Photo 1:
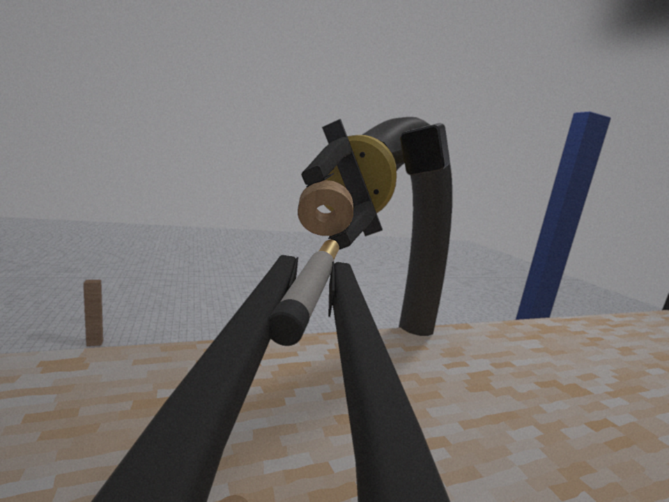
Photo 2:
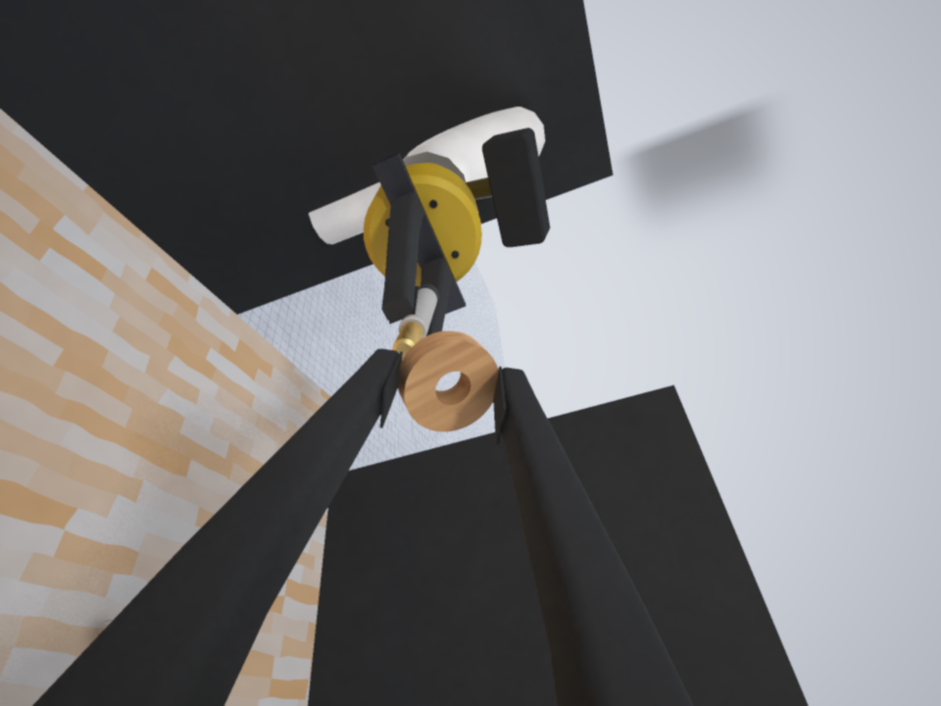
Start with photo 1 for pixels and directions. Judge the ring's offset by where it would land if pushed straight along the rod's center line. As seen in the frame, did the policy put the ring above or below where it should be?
Above
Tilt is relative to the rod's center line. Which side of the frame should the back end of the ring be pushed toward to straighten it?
Right
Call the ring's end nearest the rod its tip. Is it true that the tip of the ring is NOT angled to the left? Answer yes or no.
yes
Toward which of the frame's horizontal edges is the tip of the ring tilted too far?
Toward the bottom edge
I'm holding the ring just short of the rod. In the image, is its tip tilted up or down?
Down
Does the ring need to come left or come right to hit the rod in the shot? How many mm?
Right, 5.7 mm
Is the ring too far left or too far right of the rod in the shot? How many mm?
Left, 5.7 mm
